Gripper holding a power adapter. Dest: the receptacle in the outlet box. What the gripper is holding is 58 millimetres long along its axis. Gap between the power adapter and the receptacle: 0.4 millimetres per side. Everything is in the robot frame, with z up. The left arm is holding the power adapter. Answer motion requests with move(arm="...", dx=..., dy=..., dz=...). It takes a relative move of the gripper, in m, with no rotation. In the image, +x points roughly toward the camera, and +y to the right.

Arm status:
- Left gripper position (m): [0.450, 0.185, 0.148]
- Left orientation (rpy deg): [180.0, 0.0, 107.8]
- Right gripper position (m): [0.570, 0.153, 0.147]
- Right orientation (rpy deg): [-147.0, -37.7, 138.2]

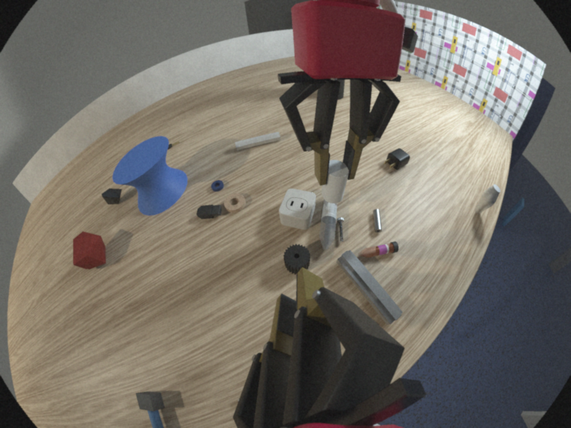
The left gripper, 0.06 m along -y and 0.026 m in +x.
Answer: move(arm="left", dx=0.026, dy=-0.060, dz=0.000)
